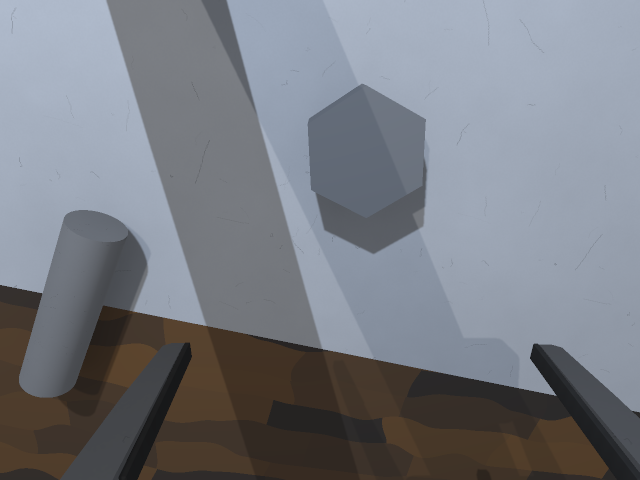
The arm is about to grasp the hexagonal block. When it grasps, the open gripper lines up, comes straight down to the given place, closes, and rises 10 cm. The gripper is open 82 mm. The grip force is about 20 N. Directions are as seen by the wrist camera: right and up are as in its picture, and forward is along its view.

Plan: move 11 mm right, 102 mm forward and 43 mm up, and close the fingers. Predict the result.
It slips out as the fingers close.

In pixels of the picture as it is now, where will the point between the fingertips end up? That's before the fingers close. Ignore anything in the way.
(362, 206)

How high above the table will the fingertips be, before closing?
13 mm
